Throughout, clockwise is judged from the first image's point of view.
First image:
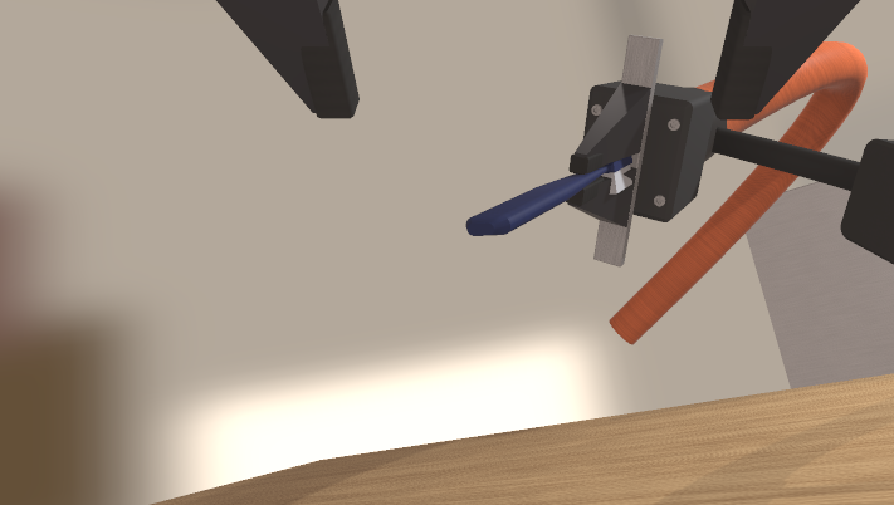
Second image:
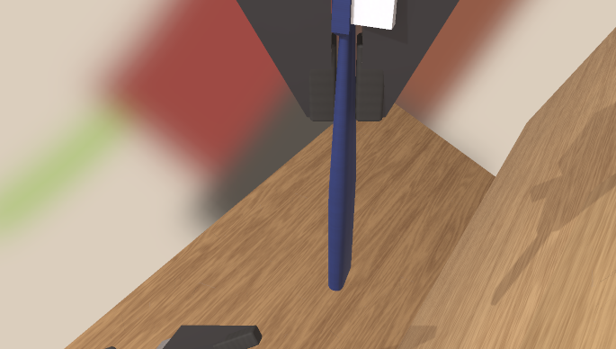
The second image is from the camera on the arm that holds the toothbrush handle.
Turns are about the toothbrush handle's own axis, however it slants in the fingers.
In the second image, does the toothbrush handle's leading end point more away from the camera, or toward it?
Away
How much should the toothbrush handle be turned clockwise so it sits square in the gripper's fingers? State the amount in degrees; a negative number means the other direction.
18
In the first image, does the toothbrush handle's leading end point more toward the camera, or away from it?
Toward
